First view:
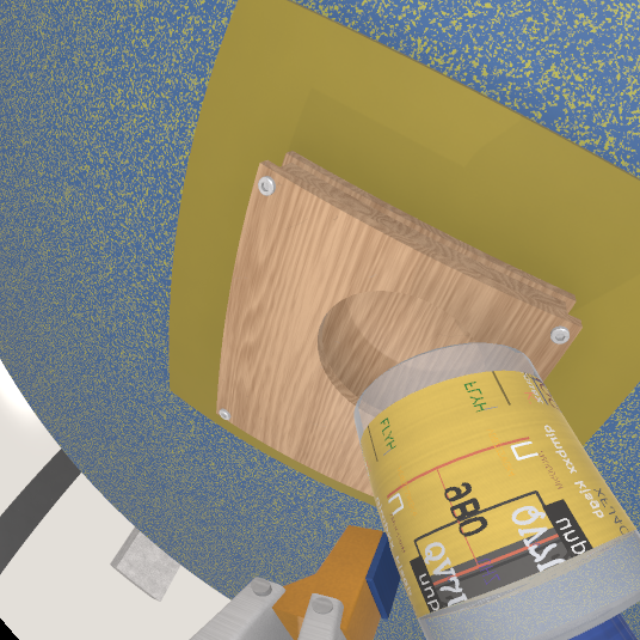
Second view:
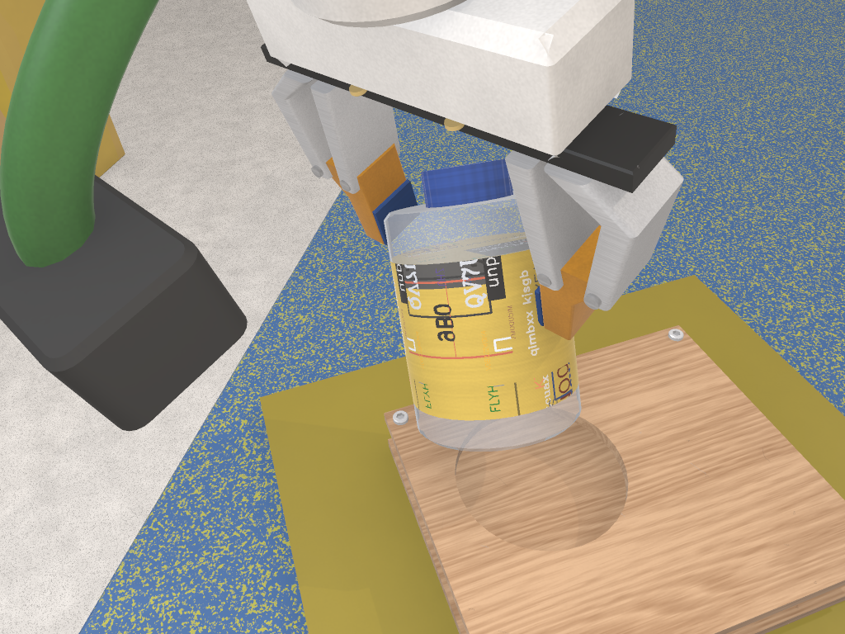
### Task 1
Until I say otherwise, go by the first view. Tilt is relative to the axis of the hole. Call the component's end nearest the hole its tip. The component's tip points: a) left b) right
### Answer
a

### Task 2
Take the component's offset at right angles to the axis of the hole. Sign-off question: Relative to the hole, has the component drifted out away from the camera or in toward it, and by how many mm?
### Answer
In toward the camera, 6.8 mm

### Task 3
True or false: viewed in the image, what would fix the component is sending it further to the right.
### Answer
False

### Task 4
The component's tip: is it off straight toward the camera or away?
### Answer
Toward, by 9°.

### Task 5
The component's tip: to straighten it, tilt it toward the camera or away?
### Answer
Away, by 9°.

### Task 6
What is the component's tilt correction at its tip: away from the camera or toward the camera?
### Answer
The tip needs 9° away from the camera.
